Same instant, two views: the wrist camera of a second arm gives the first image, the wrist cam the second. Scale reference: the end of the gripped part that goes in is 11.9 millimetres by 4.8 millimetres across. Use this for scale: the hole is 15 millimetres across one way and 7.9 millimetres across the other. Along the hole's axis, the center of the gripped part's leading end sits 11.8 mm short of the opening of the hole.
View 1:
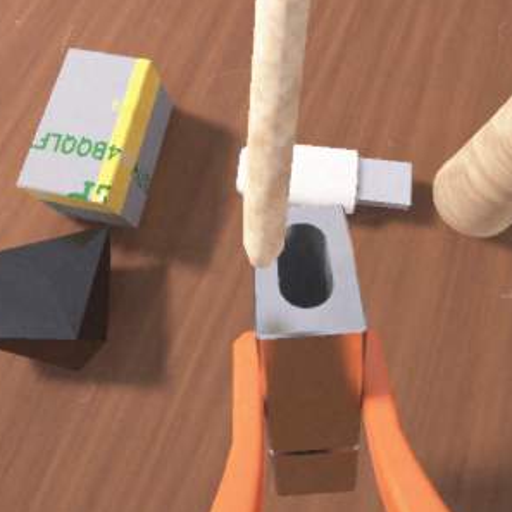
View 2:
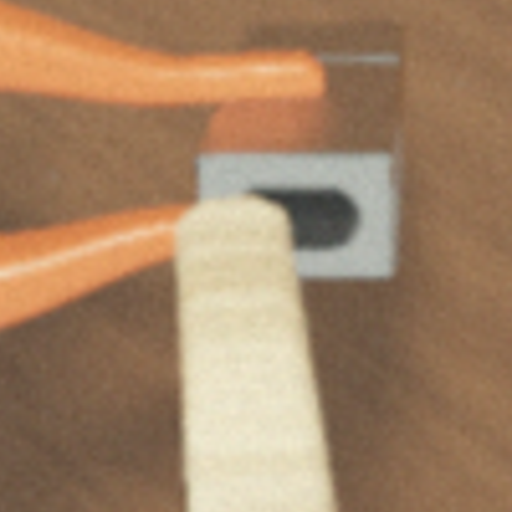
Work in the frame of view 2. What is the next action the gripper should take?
Tilt the gripped part's back end 11 deg to the left and 5 deg toward the viewer, pivoting on its leading end. Shift the gripped part 7.3 mm to the right and 4.0 mm away from the viewer. Then push it straight in.
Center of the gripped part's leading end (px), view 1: [260, 247]
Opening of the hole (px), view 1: [303, 262]
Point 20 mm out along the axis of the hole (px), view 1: [300, 166]
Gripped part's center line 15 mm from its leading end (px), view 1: [269, 150]
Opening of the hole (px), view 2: [295, 218]
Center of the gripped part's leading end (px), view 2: [230, 210]
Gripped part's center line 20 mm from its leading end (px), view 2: [240, 309]
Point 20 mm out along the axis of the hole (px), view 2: [280, 290]
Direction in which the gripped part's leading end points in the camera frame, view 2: [-0.01, -0.51, 0.86]
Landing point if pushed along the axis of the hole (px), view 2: [241, 171]
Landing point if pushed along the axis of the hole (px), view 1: [266, 301]
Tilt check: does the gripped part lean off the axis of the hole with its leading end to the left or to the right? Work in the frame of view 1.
Left
